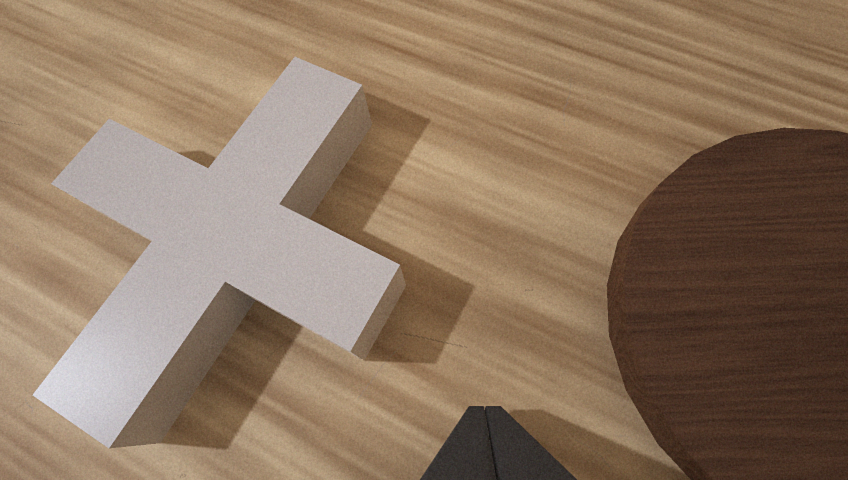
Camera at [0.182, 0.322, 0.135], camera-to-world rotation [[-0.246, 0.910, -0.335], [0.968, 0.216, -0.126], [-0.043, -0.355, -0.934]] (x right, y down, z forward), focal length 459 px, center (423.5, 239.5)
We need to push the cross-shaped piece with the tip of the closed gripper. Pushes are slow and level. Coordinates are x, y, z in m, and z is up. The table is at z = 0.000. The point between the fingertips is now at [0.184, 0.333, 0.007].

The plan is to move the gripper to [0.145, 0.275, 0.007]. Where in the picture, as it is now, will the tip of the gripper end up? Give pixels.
[319, 247]

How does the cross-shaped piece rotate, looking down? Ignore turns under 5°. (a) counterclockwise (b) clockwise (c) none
a

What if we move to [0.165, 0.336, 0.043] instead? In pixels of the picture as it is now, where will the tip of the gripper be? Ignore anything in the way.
[533, 342]

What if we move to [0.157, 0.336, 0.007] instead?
[515, 333]

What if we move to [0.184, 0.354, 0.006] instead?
[565, 455]

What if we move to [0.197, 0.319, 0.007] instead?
[417, 474]
